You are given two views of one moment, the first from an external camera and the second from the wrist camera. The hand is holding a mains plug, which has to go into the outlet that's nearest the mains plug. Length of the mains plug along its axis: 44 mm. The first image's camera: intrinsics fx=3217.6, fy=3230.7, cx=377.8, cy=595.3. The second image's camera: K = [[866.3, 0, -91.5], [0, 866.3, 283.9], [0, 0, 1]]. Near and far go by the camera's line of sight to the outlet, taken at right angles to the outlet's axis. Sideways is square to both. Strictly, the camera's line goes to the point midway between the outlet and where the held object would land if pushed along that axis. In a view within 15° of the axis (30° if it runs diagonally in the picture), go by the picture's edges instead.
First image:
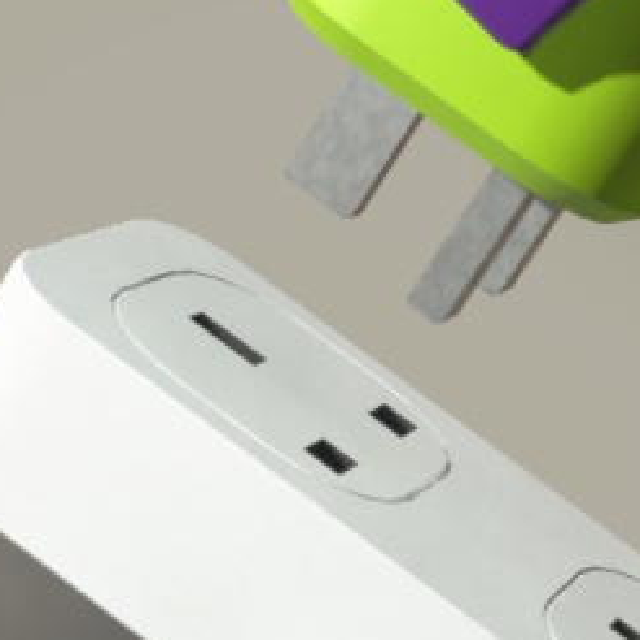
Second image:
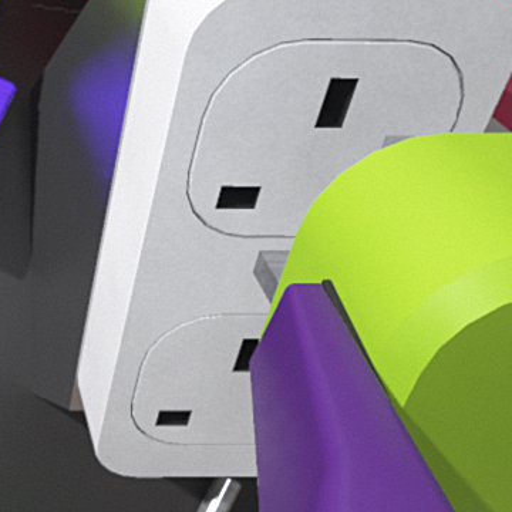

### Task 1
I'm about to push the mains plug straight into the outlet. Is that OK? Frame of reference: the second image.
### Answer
Yes. It's lined up and straight, so guide it straight in.

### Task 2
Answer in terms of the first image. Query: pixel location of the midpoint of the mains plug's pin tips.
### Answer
[381, 241]

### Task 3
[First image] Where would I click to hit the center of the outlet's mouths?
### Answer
[287, 382]

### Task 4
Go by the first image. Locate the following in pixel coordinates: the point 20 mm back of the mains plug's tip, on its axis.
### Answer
[491, 71]

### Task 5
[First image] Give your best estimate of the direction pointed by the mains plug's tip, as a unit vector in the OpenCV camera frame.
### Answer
[-0.53, 0.78, 0.33]

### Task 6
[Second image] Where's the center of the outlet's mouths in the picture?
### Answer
[321, 146]

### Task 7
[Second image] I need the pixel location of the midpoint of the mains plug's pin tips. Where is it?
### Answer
[369, 206]

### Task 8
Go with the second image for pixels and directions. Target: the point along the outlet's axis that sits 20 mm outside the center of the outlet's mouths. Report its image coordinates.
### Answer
[378, 214]

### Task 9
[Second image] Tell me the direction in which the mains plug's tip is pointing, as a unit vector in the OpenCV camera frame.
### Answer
[-0.02, -0.61, 0.79]

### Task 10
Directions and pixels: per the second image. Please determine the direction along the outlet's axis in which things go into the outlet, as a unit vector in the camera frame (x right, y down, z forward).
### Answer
[-0.02, -0.61, 0.79]

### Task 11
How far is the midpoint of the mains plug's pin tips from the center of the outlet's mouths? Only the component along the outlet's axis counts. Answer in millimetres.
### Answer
17.4 mm

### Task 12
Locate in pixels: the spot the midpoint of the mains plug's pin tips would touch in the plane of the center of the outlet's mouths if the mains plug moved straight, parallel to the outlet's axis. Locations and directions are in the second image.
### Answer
[320, 147]

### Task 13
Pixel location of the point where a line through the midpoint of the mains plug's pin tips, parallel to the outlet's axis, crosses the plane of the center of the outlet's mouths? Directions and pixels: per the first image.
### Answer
[288, 383]

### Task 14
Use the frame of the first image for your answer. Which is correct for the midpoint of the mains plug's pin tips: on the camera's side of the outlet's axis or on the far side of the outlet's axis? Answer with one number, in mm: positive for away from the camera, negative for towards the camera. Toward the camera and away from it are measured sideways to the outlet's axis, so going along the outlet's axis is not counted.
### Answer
0.0

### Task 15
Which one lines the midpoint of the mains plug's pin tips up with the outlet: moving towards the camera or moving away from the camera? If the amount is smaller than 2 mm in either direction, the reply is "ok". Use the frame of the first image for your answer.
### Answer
ok
